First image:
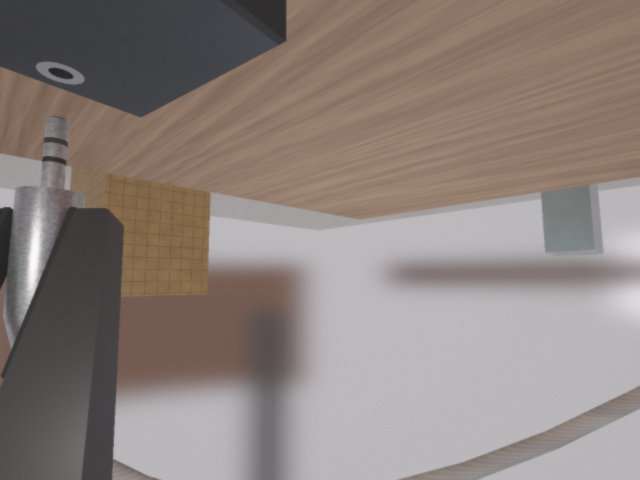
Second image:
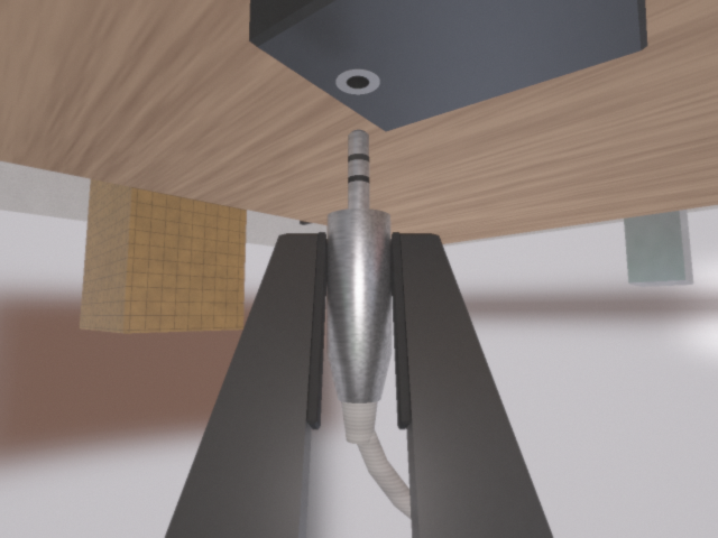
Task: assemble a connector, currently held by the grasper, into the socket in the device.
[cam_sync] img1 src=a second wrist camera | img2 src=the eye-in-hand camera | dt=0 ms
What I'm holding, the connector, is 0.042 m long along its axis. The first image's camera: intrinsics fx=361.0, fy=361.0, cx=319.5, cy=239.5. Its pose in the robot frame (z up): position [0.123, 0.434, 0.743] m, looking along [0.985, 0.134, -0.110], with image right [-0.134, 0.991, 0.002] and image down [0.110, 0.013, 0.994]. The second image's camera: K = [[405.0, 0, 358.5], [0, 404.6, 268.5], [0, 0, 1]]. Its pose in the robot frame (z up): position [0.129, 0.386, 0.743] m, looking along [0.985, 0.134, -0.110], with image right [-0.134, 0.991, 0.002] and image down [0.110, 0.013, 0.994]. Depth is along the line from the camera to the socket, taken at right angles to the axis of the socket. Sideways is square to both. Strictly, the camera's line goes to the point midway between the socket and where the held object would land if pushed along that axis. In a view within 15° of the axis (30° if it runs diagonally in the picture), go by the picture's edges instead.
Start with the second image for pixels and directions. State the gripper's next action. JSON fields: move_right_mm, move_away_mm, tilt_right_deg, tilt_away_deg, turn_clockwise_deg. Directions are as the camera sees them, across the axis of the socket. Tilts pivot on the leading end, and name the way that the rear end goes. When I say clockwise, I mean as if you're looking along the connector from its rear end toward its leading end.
{"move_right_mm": -0.1, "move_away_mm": -0.1, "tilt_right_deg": 0, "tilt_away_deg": 0, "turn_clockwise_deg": 0}
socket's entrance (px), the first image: (61, 73)
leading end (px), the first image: (58, 118)
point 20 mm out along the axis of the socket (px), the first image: (52, 178)
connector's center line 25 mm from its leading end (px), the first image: (46, 254)
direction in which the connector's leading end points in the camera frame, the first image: [0.00, -0.99, 0.11]
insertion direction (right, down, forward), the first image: [0.00, -0.99, 0.11]
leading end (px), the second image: (358, 133)
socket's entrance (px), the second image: (357, 82)
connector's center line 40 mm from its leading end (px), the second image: (359, 383)
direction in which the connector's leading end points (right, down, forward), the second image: [0.00, -0.99, 0.11]
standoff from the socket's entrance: 8.8 mm
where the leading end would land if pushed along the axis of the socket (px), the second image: (358, 82)
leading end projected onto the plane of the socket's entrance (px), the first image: (61, 73)
